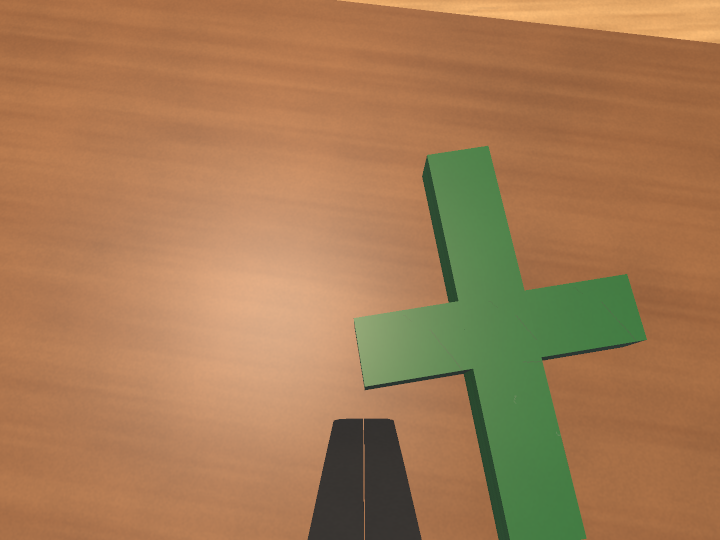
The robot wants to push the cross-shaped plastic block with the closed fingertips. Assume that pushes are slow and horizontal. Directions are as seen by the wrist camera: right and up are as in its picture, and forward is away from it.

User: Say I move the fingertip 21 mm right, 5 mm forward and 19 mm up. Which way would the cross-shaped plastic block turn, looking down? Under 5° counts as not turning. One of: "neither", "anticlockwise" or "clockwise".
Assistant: clockwise

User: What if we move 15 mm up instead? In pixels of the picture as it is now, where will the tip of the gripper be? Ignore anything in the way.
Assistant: [363, 360]
